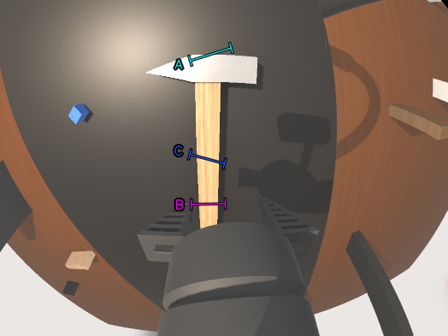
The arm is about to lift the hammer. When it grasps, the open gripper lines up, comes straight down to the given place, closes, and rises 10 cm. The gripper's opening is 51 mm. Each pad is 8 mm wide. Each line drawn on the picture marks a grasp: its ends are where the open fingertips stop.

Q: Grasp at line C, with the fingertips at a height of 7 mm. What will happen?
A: It swings in the fingers, since they grip too far from its center of mass.
